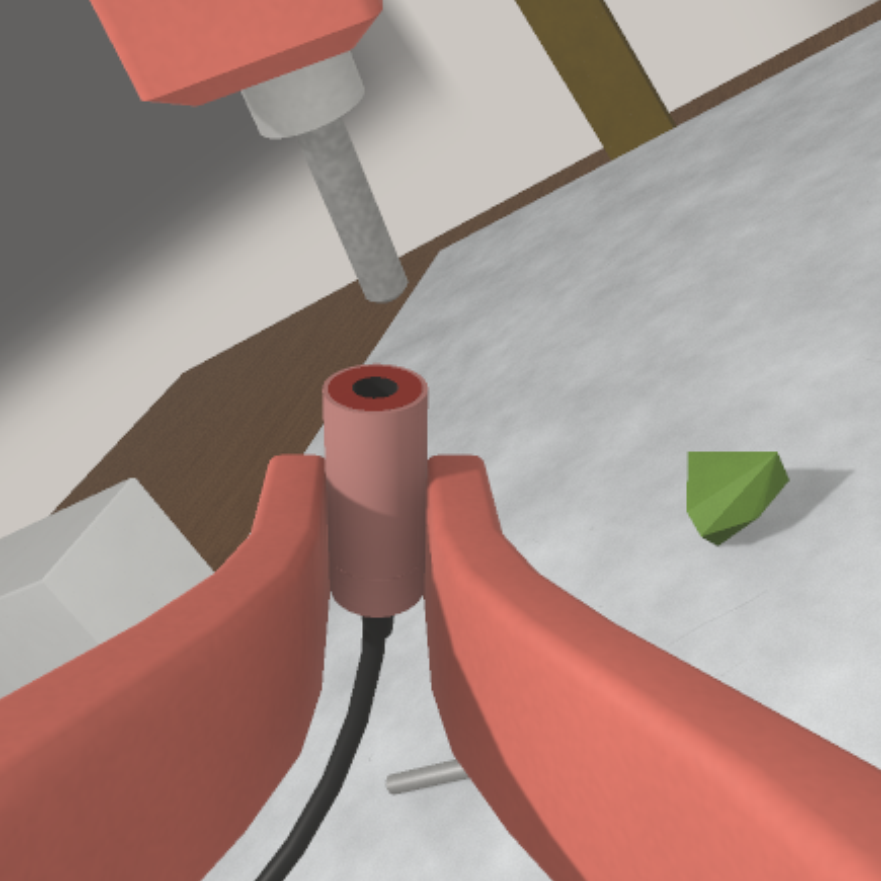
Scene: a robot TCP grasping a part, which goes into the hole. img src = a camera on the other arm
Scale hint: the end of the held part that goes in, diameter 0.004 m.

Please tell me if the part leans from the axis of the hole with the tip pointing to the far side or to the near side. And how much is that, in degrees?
far side, 9°
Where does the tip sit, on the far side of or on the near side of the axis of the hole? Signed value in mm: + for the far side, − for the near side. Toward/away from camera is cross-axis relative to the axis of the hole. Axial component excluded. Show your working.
Tip at (388, 293), hole at (375, 387)
Gap along the axis ≈ 11.1 mm
Pushed straight in, it lands at (389, 403)
Its miss has a component of 16.4 px to the near side
Scale that way ≈ 5.07 px/mm
Offset = 16.4 / 5.07 = 3.2 mm
Final answer: -3.2
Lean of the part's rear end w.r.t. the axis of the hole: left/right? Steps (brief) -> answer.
Tip at (388, 293)
20 mm back along its center line: (301, 86)
If it were straight, that would be at (387, 61)
The difference has a component of 84.9 px left
At about 12.74 px/mm, that's 84.9 / 12.74 = 6.7 mm
Its rear end leans asin(6.7 / 20) = 20° that way, so its tip points right
Final answer: left
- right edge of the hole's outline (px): (398, 387)
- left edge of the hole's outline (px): (351, 387)
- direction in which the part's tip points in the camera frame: [0.34, 0.77, 0.53]
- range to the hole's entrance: 9.5 cm
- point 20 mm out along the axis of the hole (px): (372, 185)
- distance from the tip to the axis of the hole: 3.5 mm
